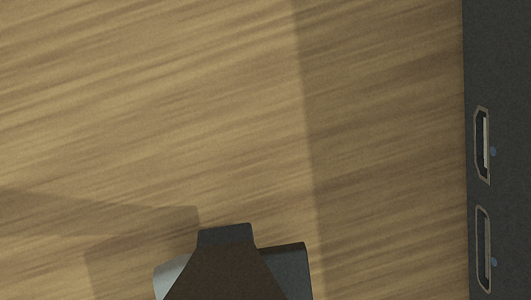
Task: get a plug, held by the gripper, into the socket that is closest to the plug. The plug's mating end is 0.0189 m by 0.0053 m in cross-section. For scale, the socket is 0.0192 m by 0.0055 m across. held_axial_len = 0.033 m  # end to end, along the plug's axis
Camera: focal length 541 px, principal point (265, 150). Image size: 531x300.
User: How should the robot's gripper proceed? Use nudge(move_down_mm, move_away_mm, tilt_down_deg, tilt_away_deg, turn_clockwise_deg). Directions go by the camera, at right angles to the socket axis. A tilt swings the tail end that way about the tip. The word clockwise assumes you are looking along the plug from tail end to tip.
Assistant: nudge(-1.3, 1.6, 0, 0, 0)
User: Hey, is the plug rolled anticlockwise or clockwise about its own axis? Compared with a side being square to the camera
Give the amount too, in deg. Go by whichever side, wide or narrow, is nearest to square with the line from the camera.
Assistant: clockwise, 31 degrees
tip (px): (310, 282)
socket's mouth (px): (483, 249)
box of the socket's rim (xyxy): [476, 206, 489, 292]
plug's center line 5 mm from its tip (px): (287, 286)
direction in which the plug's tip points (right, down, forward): [0.99, -0.15, 0.03]
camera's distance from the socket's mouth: 13.4 cm
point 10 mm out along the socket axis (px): (440, 256)
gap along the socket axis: 40.2 mm
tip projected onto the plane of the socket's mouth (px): (487, 254)
